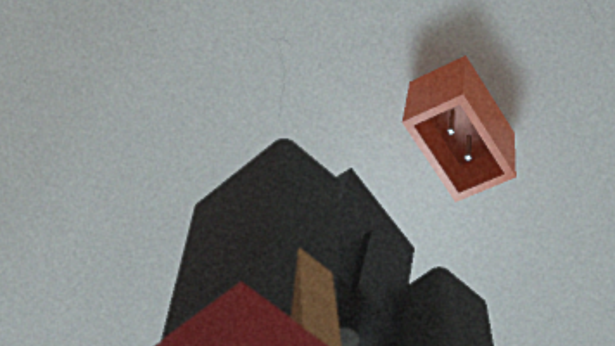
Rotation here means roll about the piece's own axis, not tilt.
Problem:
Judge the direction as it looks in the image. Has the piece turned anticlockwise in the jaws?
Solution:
no
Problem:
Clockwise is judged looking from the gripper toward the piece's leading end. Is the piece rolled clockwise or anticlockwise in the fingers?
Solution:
clockwise
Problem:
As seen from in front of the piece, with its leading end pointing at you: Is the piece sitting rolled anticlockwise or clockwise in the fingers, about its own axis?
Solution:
anticlockwise
